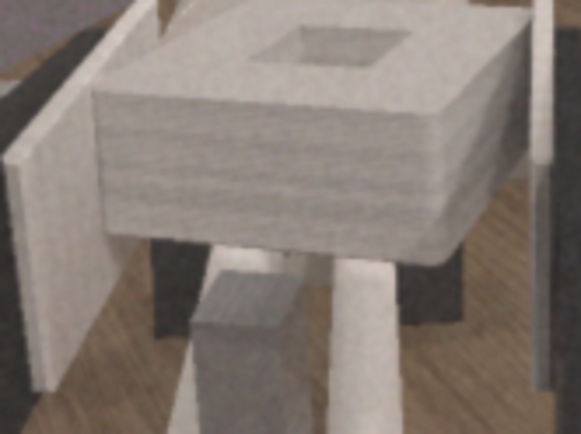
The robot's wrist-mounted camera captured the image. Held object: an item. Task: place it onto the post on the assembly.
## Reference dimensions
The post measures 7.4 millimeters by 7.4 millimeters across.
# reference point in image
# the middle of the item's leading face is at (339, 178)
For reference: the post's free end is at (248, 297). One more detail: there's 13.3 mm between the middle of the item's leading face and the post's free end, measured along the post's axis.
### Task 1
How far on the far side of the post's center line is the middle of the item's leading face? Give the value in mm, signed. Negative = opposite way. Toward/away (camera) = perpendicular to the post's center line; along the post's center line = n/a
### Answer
-5.2
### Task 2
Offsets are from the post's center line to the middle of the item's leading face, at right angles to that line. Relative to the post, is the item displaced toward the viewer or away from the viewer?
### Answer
Toward the viewer
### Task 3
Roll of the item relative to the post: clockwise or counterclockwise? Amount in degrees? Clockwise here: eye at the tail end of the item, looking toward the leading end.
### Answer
Clockwise, 8°
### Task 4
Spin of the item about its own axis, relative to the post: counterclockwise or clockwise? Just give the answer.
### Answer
Clockwise
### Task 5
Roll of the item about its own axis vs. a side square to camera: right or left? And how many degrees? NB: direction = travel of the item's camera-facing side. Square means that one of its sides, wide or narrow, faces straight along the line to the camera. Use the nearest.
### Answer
Left, 25°
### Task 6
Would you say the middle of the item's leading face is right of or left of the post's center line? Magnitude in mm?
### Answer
Right, 7.7 mm
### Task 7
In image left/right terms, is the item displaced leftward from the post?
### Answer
No
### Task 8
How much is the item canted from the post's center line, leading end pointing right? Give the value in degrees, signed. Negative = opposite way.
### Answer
0
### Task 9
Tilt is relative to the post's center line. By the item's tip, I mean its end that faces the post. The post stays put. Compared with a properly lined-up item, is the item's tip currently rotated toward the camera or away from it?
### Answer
The tip is rotated 7° toward the camera.
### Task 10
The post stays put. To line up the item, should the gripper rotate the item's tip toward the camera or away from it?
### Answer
Rotate the tip 7° away from the camera.
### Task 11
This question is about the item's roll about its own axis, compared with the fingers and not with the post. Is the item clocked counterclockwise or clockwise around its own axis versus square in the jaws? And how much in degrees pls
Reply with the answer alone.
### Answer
Clockwise, 15°
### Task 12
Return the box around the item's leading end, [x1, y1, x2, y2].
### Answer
[95, 111, 543, 269]
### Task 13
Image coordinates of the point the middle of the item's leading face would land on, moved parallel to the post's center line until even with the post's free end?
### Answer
(346, 323)
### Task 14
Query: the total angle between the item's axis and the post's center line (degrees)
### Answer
7°
